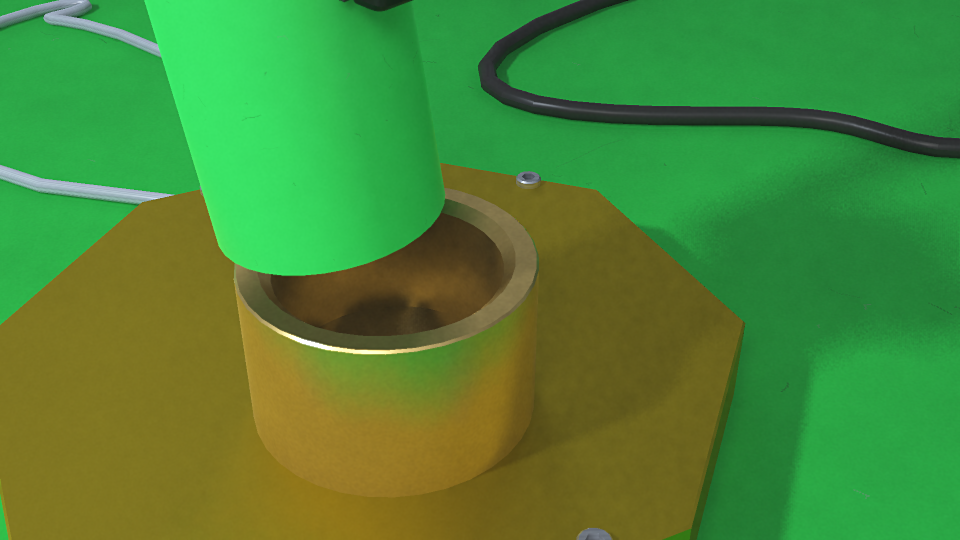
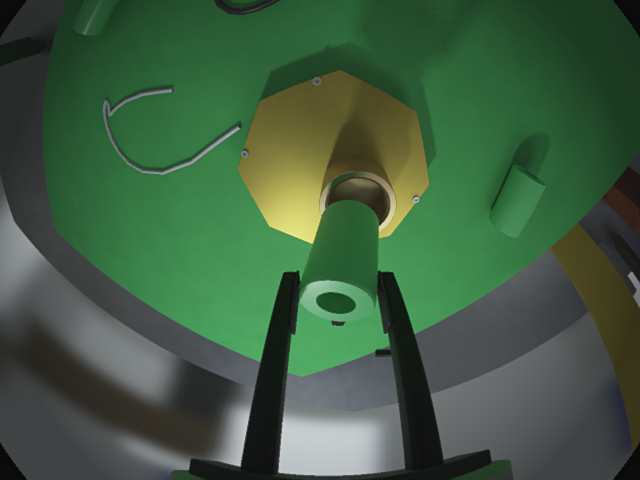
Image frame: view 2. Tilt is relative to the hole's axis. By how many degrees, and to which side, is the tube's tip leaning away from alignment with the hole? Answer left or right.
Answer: 7.1 degrees, right
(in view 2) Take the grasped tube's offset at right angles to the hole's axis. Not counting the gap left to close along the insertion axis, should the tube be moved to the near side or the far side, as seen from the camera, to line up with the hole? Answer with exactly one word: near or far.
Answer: near
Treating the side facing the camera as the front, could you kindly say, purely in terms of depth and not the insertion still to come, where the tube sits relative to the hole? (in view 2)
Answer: Behind it
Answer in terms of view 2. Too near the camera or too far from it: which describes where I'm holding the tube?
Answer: Too far from it.
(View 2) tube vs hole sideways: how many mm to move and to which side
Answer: 6 mm, right
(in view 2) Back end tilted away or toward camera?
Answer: away
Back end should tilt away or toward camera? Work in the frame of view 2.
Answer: toward
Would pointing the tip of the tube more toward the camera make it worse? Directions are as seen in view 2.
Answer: Yes
